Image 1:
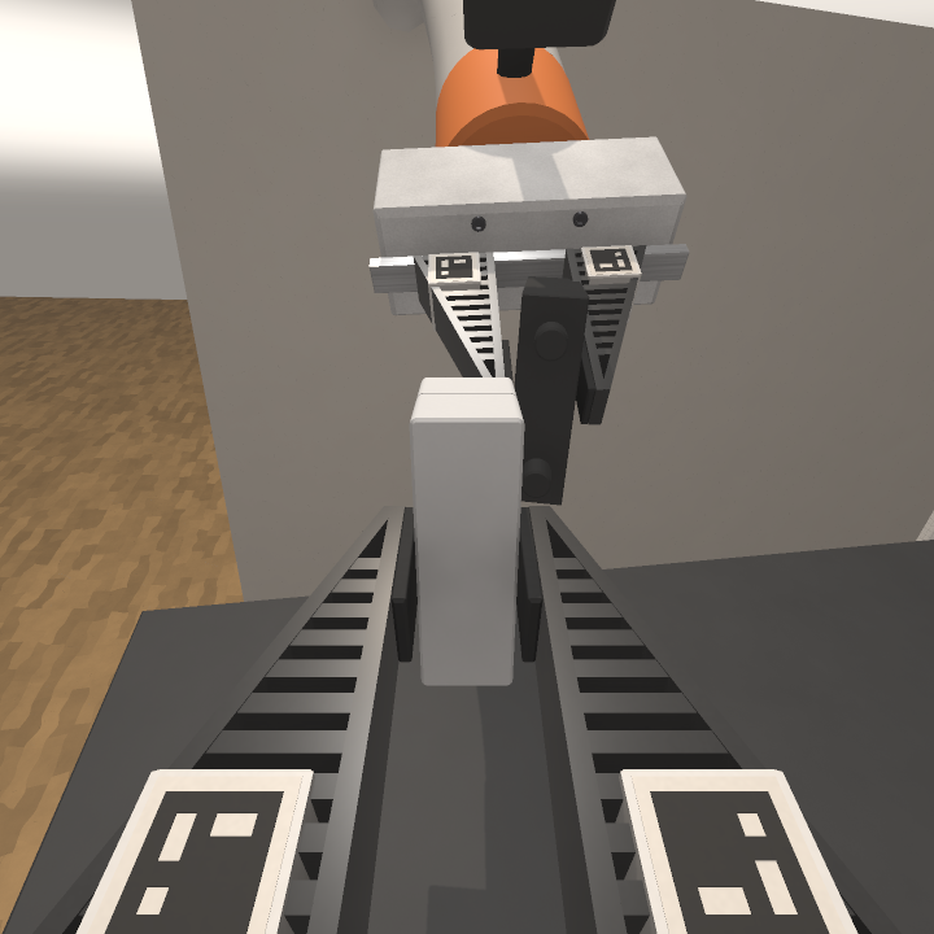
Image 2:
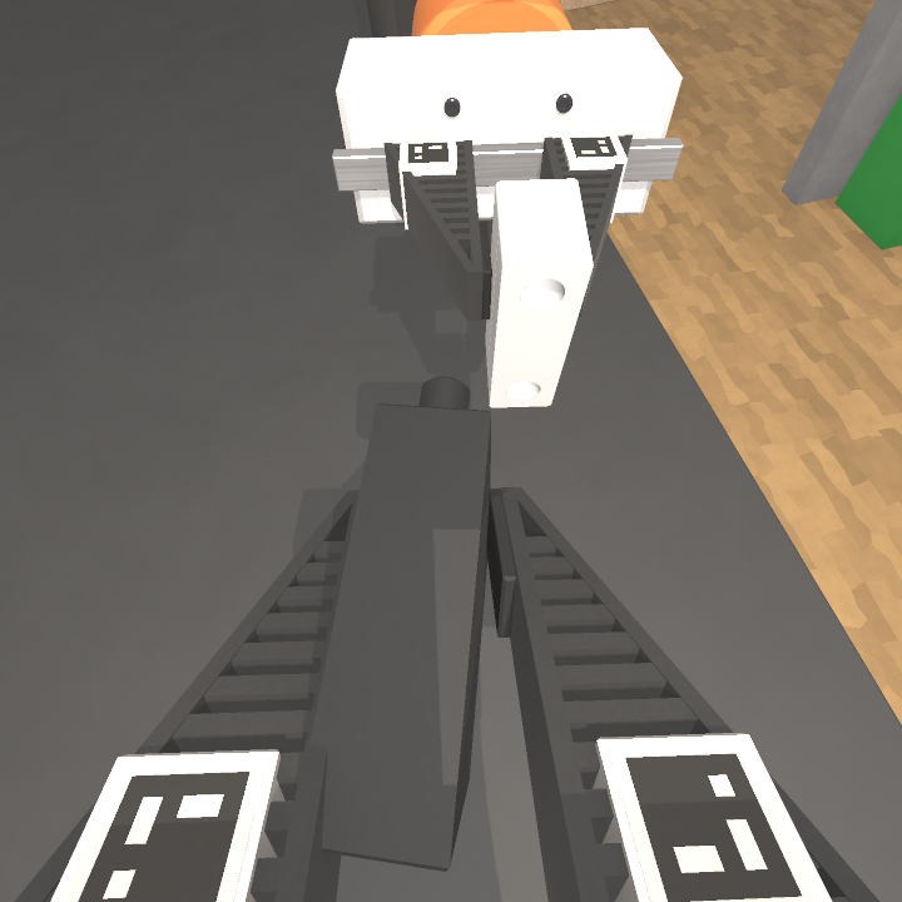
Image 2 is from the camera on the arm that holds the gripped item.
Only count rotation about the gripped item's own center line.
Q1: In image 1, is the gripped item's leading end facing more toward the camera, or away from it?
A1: toward

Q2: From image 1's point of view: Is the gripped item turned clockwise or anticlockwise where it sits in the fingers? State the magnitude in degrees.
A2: clockwise, 5°

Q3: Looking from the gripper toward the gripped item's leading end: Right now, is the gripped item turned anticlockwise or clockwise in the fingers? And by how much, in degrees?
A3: anticlockwise, 5°
